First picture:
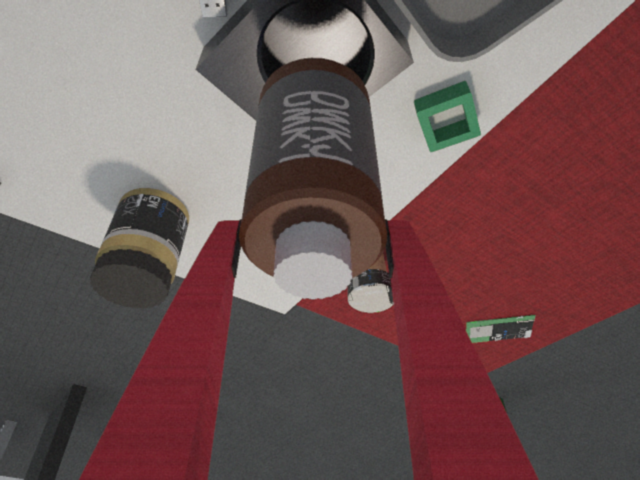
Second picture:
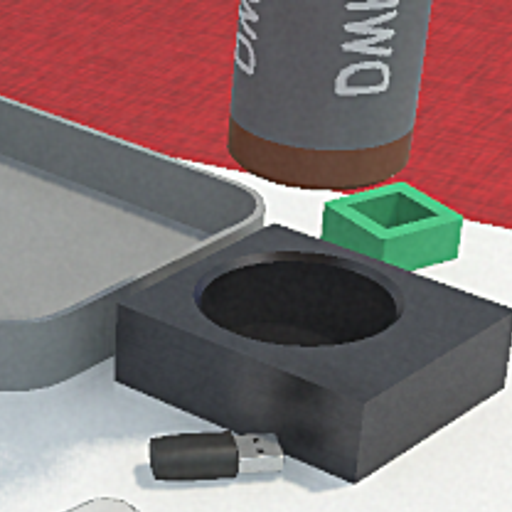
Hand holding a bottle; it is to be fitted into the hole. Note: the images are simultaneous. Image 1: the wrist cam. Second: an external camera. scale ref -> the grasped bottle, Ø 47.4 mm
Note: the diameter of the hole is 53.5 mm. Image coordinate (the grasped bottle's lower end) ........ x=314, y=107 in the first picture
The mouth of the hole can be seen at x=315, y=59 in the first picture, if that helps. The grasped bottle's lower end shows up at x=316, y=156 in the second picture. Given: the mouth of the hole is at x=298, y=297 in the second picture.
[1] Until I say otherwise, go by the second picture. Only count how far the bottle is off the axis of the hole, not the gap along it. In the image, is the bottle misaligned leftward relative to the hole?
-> No

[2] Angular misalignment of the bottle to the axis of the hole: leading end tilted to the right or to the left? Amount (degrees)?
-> left, 1 degree

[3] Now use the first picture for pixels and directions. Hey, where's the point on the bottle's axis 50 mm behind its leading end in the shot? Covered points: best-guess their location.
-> x=313, y=186

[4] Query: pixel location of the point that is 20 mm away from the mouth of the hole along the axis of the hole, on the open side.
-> x=315, y=80

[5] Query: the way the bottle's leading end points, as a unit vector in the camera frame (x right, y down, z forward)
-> [0.00, -0.76, 0.65]

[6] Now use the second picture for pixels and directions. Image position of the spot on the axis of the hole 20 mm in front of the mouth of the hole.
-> x=305, y=229

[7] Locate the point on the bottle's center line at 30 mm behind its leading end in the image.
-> x=329, y=44

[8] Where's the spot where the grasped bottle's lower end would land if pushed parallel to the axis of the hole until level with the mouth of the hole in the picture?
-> x=303, y=297

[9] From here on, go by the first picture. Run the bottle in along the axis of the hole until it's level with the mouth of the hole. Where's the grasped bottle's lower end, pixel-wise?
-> x=315, y=61

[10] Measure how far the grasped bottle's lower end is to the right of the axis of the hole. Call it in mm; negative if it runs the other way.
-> 0
